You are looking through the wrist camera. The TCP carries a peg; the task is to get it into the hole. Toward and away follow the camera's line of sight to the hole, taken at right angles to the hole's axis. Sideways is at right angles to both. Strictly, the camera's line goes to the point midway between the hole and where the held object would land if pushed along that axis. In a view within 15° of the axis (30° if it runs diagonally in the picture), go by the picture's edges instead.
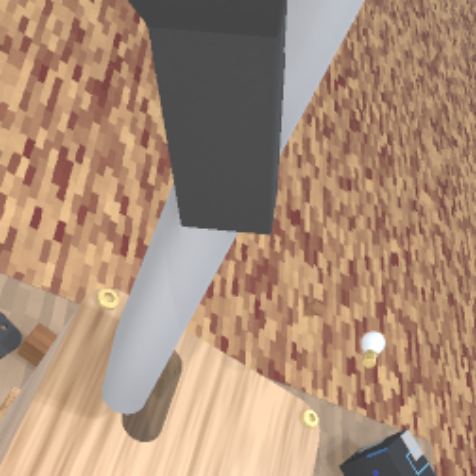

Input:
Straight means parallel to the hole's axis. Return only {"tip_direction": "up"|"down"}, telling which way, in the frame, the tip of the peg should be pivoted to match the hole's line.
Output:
{"tip_direction": "up"}
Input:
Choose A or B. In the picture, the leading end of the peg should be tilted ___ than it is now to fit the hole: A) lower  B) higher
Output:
B
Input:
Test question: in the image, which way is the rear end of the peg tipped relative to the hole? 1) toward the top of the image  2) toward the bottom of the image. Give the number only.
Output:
1
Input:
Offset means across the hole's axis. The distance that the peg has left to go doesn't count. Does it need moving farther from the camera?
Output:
Yes.
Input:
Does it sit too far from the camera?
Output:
No.
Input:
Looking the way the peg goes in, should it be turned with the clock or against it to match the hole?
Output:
With it
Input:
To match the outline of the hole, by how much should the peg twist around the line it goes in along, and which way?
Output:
Clockwise, 8°.
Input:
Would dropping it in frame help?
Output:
Yes
